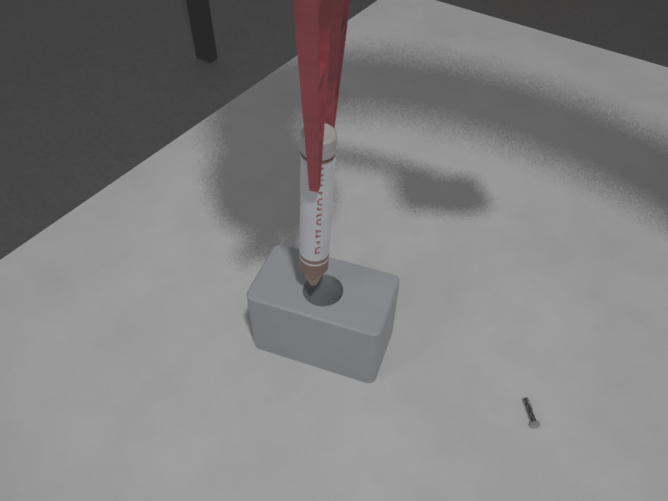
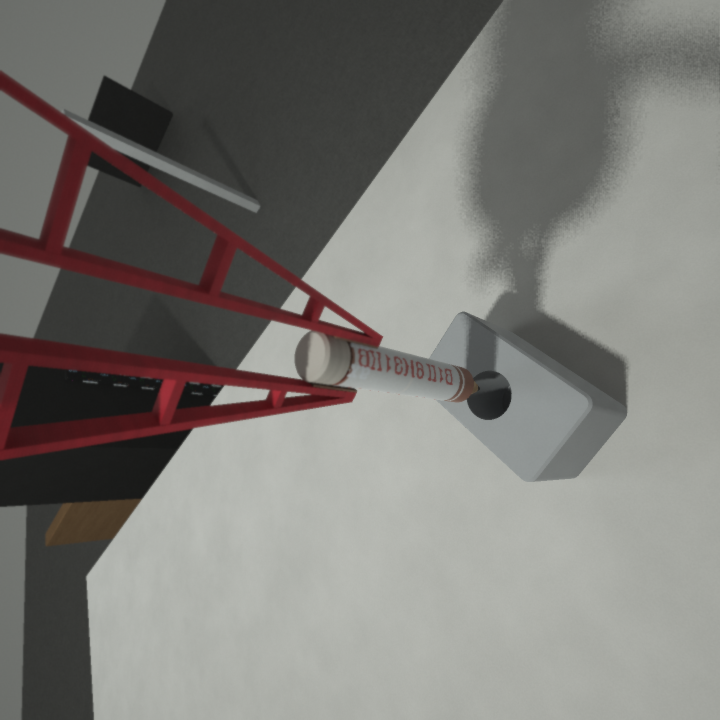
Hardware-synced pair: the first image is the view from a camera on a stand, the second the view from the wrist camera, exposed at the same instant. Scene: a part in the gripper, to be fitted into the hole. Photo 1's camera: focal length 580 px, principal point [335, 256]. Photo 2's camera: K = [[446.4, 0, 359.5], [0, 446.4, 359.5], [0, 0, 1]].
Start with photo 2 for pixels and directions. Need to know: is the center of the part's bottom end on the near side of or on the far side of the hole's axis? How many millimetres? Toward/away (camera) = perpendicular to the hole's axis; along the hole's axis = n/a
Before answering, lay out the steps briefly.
Photo 2: leading end at [478, 388], hole at [488, 395]
Photo 1: leading end at [313, 287], hole at [323, 290]
Let g be the gap along the axis, d the offset away from photo 2's camera, and s the offset downward in photo 2
s ≈ -2.0 mm
In photo 2 it looks 4.8 mm out along the axis: 0.49 g + 0.87 d + 0.01 s = 4.8
In photo 1 it looks 1.3 mm out along the axis: 0.63 g - 0.06 d - 0.78 s = 1.3
Solving: g = 0.1 mm, d = 5.5 mm
So: 5.5 mm to the far side
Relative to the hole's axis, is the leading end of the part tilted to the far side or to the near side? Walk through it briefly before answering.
Leading end at [478, 388]
50 mm back along its center line: [416, 376]
If it were straight, that would be at [412, 374]
The difference has a component of 4.6 px to the near side
At about 2.06 px/mm, that's 4.6 / 2.06 = 2.2 mm
Its rear end leans asin(2.2 / 50) = 3° that way, so its leading end points to the far side
So: Far side
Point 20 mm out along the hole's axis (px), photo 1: [322, 266]
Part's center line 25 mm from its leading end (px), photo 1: [314, 257]
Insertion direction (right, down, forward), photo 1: [-0.01, 0.67, 0.74]
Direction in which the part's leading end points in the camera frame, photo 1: [-0.05, 0.67, 0.74]
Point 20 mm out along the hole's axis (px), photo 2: [464, 390]
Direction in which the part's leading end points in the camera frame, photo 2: [0.67, 0.14, 0.73]
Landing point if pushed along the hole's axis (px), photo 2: [478, 388]
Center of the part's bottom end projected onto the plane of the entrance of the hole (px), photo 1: [313, 288]
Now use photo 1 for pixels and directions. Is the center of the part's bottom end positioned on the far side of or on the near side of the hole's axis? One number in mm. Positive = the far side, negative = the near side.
1.6
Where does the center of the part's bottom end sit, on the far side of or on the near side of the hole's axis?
Far side
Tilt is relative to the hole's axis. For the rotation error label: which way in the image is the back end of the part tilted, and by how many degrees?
Right, 3°
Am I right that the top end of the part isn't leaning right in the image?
No
